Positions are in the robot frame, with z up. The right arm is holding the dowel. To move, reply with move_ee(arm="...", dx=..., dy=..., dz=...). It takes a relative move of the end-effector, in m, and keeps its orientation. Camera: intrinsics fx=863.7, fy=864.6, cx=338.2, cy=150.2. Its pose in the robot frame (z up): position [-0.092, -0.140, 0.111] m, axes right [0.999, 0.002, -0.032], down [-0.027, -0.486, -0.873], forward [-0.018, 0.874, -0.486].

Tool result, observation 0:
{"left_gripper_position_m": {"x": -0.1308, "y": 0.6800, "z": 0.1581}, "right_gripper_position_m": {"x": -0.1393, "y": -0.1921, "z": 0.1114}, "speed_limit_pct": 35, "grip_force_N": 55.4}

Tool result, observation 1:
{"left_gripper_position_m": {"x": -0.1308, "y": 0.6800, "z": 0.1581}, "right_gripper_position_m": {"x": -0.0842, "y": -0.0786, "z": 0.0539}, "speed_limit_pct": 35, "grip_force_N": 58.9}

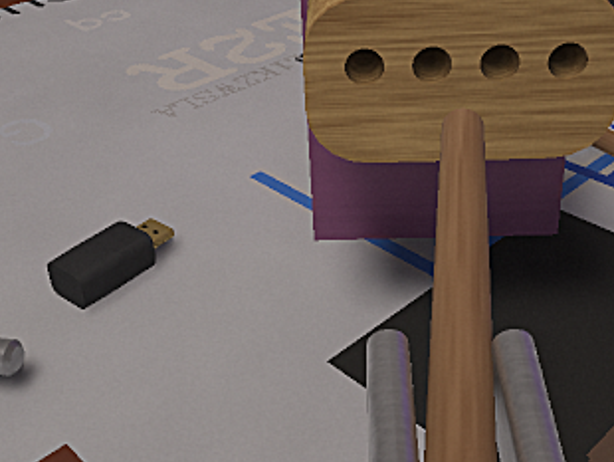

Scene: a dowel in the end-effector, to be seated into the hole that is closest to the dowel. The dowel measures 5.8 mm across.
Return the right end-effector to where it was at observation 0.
move_ee(arm="right", dx=-0.0551, dy=-0.1135, dz=0.0575)
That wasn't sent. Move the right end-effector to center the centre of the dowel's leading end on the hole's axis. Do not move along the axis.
move_ee(arm="right", dx=-0.0026, dy=0.0000, dz=0.0016)
